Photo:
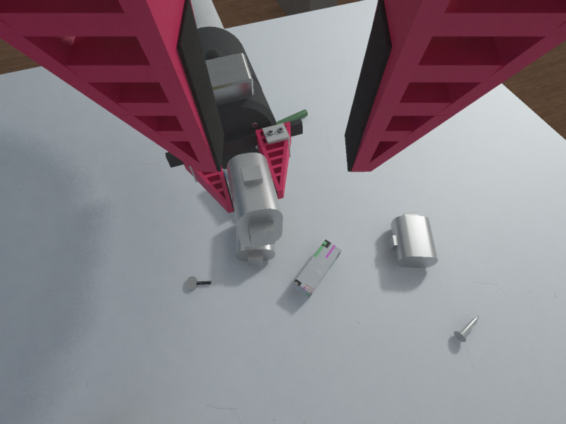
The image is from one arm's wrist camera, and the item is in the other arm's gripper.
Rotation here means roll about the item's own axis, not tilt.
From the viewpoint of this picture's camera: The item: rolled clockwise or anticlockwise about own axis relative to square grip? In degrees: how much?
5° clockwise
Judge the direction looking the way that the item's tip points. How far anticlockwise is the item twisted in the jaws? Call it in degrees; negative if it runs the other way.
5
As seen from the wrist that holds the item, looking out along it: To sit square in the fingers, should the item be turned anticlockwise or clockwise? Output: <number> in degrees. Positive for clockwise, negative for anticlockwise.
5
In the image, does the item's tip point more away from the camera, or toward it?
Toward
